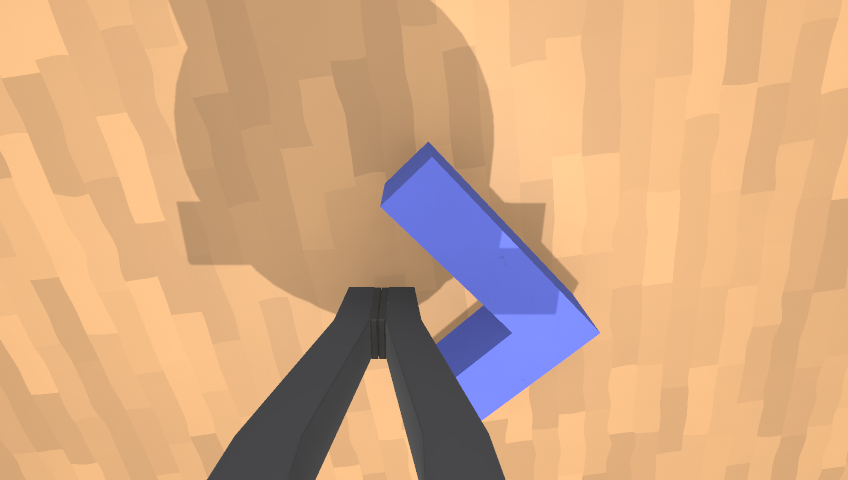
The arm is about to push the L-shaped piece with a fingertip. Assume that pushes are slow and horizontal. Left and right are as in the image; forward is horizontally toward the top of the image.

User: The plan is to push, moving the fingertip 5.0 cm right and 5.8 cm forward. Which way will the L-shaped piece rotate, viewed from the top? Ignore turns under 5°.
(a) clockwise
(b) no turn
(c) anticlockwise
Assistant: a

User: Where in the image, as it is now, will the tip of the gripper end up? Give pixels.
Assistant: (528, 148)
